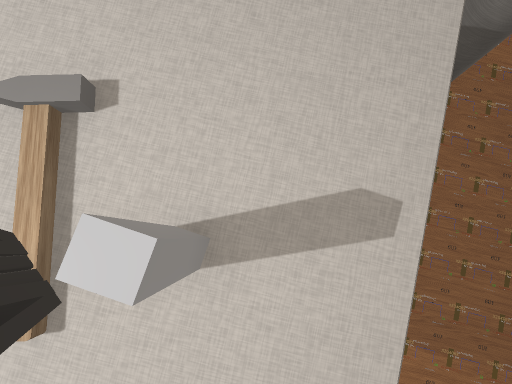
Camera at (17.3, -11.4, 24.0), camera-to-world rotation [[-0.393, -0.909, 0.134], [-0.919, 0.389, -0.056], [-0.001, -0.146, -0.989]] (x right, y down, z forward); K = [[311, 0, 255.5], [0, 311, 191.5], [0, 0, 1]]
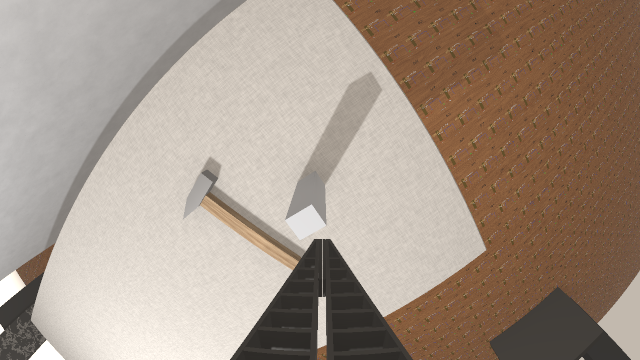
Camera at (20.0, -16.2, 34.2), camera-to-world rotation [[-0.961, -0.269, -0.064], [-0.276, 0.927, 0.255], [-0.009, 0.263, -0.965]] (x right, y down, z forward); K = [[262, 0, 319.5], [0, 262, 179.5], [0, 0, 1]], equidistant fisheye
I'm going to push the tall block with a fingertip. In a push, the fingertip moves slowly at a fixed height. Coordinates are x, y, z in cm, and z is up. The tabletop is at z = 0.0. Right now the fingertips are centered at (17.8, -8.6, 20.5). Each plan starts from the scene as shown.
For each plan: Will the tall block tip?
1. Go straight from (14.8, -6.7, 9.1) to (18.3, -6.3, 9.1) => Yes
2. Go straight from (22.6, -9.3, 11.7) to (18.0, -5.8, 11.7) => Yes
